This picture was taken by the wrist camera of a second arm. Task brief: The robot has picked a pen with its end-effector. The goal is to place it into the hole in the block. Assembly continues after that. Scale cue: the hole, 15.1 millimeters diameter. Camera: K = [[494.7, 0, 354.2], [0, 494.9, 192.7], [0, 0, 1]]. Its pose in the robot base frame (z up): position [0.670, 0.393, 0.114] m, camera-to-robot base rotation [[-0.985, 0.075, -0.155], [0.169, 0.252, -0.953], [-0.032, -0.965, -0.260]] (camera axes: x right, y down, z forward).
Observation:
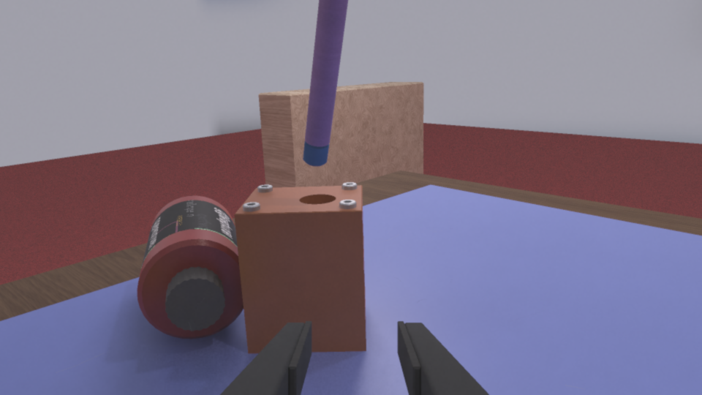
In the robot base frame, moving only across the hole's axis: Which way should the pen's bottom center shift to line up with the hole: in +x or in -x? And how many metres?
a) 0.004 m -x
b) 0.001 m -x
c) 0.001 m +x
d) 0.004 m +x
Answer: b
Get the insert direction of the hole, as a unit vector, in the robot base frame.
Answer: [0.00, 0.00, -1.00]
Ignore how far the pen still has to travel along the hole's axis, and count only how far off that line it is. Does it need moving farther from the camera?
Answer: Yes.
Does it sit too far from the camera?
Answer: No.
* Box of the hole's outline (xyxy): [299, 194, 336, 204]
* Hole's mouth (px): [317, 199]
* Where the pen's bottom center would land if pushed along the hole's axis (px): [317, 205]
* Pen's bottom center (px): [314, 161]
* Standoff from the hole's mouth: 0.018 m
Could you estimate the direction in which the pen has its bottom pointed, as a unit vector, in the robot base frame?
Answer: [0.12, -0.32, -0.94]
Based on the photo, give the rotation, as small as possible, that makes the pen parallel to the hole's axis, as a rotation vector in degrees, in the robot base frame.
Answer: [19, 7, 0]
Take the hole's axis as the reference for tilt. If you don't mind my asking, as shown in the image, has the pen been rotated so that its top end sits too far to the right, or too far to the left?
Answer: Its top end sits 8.5° too far to the right.
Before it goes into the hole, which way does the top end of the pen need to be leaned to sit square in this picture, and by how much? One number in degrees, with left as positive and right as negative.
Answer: 8.5°
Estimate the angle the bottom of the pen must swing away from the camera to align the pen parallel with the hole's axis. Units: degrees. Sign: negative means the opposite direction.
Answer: -18.0
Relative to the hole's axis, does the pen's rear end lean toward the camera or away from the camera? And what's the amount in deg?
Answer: Toward, 18.0°
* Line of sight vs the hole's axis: 74.4°
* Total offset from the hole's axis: 0.010 m
